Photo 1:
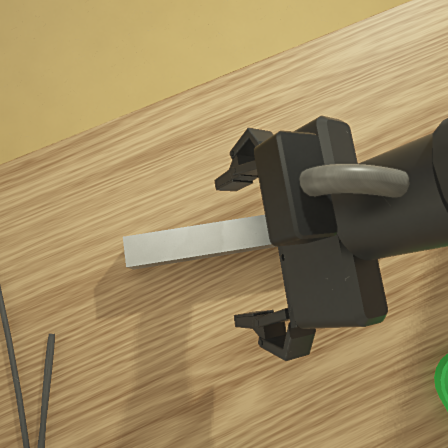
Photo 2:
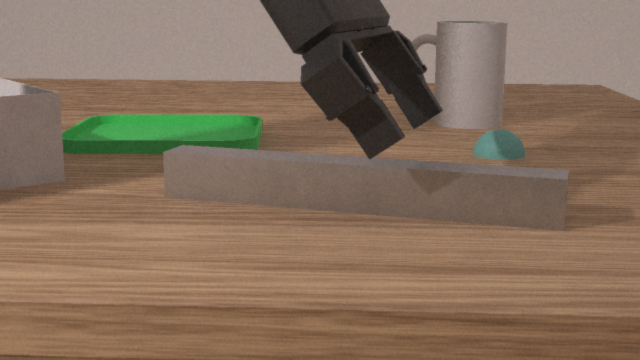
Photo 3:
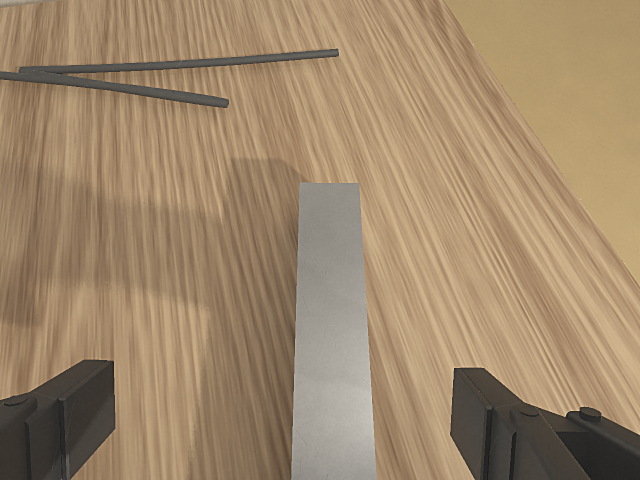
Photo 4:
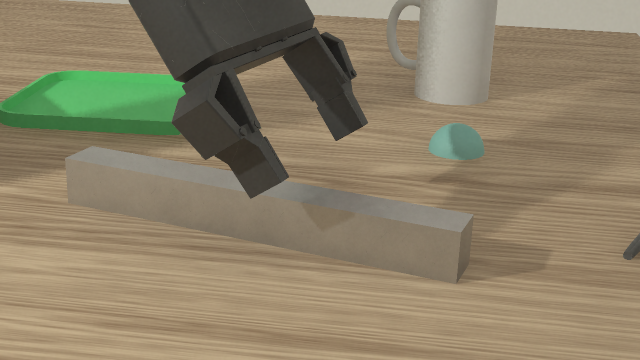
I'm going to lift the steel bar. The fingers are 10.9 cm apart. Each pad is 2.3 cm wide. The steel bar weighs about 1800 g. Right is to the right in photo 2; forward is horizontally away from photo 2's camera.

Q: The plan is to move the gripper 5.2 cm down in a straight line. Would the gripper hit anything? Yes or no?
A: Yes
